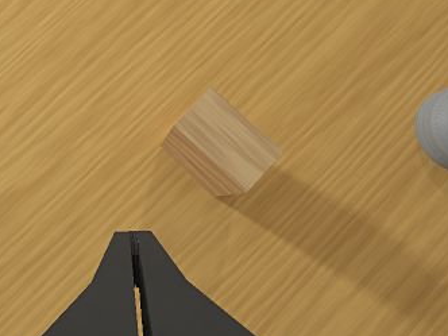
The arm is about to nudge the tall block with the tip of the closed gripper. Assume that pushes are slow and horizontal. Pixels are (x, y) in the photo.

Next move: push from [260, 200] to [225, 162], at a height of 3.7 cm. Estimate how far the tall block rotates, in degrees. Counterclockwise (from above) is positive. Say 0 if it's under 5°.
0
